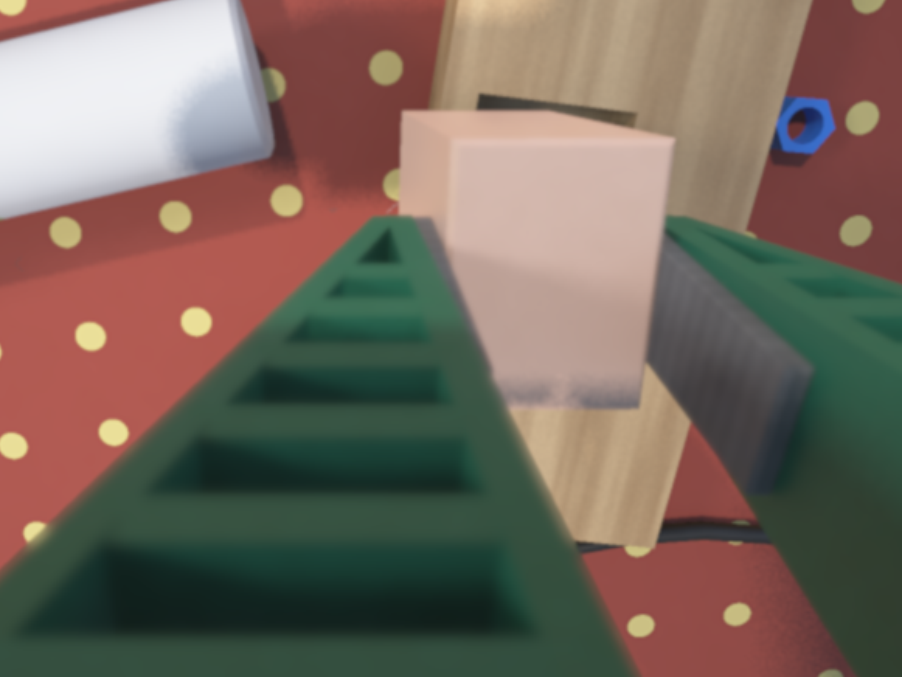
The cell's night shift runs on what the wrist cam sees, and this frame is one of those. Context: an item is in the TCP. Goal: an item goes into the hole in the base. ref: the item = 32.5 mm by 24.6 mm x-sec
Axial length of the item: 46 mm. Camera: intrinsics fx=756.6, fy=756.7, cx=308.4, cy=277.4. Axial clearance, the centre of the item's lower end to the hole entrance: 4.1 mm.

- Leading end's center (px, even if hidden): (469, 207)
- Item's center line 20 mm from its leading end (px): (497, 232)
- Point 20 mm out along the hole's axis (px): (575, 229)
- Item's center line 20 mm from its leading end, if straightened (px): (497, 232)
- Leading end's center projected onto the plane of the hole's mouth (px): (464, 202)
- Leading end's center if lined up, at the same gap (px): (544, 209)

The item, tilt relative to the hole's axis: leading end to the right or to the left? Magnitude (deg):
0°

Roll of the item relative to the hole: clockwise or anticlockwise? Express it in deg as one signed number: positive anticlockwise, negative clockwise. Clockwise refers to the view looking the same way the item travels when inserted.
7

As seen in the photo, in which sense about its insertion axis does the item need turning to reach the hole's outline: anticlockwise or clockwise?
clockwise

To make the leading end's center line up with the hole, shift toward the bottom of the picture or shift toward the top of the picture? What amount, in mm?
0.4 mm down

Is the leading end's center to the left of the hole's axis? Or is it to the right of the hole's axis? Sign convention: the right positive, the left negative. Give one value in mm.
-13.0

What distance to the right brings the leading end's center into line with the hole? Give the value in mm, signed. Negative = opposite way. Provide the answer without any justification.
13.0
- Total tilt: 0°
